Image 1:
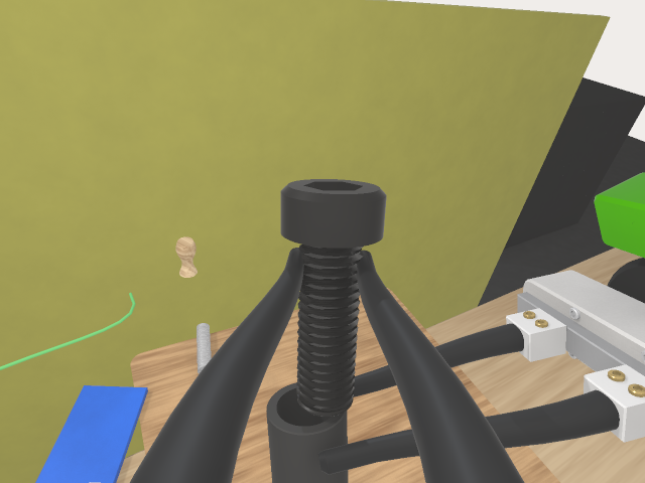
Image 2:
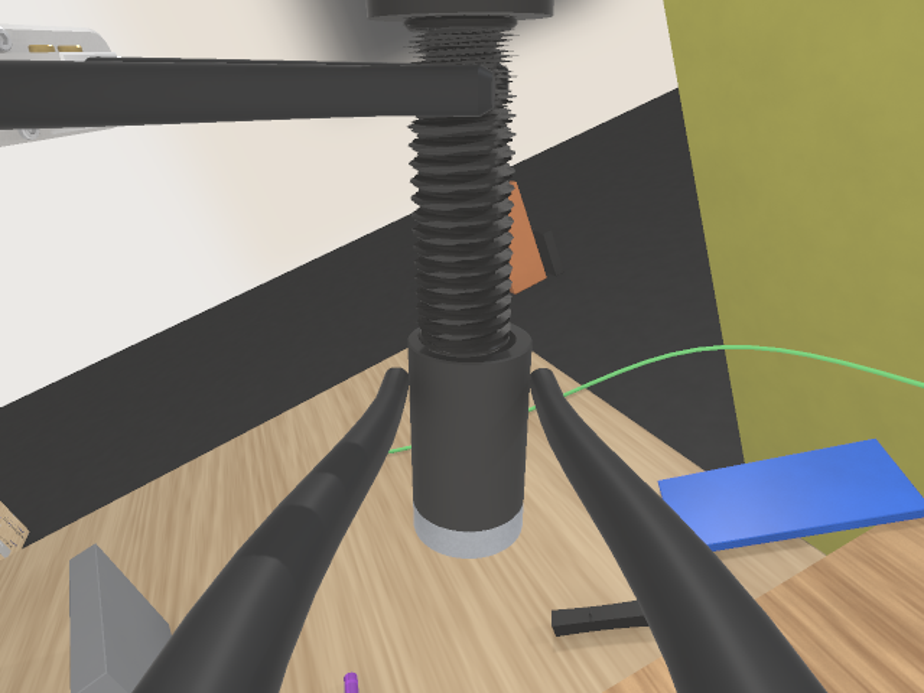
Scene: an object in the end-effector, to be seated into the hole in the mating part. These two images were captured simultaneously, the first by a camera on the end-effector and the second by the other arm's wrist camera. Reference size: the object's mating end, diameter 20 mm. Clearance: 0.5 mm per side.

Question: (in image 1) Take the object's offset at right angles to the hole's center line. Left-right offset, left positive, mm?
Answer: -6.4 mm
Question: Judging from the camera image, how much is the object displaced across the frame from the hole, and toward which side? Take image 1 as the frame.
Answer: 6.4 mm toward the right
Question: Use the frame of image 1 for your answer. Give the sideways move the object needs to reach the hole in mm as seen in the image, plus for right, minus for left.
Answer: -6.4 mm
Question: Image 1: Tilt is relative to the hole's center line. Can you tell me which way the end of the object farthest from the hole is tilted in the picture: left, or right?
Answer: Right
